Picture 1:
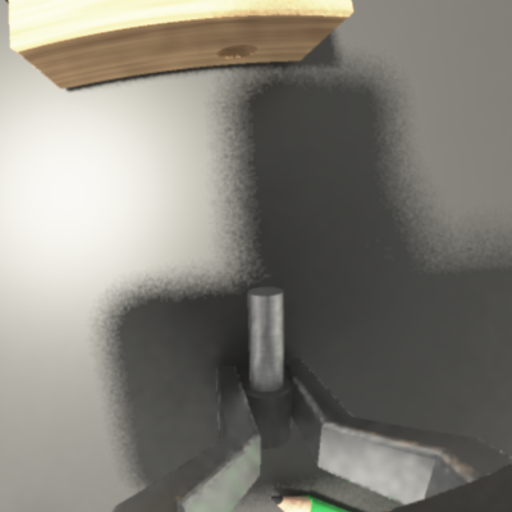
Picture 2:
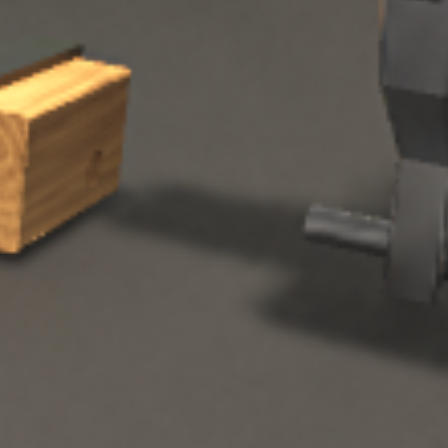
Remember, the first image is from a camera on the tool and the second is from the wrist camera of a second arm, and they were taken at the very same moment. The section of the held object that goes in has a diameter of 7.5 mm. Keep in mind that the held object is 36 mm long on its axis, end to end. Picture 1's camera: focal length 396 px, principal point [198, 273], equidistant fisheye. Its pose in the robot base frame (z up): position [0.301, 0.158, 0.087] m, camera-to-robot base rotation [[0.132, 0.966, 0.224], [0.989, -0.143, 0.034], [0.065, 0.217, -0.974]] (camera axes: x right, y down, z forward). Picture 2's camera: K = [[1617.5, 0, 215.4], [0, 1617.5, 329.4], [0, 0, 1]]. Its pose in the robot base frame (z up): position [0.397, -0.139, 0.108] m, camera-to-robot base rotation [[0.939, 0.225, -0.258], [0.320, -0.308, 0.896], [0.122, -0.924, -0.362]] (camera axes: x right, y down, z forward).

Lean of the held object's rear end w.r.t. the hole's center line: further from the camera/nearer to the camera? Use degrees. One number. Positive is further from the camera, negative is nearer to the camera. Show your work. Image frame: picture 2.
If it were straight, the held object would be seen about 77° from end-on
It's seen about 73° from end-on
Its rear end leans 77 - 73 = 4° nearer to the camera, so its tip points further from the camera
Final answer: -4
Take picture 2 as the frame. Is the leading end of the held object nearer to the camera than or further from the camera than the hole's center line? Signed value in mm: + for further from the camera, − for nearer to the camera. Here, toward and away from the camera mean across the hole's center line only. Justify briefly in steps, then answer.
Picture 2: tip at [310, 222], hole at [95, 167]
Picture 1: tip at [265, 291], hole at [237, 51]
Let g be the gap along the axis, d the offset away from picture 2's camera, and s the offset downward in picture 2
s ≈ 1.7 mm
In picture 2 it looks 45.7 mm out along the axis: 0.94 g + 0.35 d = 45.7
In picture 1 it looks -0.4 mm across the axis (right is positive): 0.87 d - 0.49 s = -0.4
Solving: g = 48.4 mm, d = 0.5 mm
Final answer: 0.5
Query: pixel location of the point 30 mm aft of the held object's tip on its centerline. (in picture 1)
[266, 416]
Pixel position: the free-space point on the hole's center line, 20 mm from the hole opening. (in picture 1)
[251, 150]
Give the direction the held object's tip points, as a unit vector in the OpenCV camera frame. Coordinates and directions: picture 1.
[-0.07, -0.98, -0.20]
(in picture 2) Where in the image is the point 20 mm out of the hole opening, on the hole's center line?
[182, 186]
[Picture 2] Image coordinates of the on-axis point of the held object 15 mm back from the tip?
[379, 237]
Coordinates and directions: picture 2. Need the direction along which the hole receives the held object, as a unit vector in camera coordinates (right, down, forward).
[-0.94, -0.23, 0.26]
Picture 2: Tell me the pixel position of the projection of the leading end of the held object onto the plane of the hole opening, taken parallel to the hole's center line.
[94, 175]
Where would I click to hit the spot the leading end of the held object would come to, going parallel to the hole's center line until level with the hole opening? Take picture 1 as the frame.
[235, 54]
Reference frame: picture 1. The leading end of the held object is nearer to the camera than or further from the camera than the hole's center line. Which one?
Further
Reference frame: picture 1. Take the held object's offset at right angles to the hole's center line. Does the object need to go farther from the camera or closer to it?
Closer to the camera, by 1.7 mm.
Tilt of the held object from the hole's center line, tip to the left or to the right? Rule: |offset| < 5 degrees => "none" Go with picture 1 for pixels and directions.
none
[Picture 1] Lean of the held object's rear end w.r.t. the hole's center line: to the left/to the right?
Left
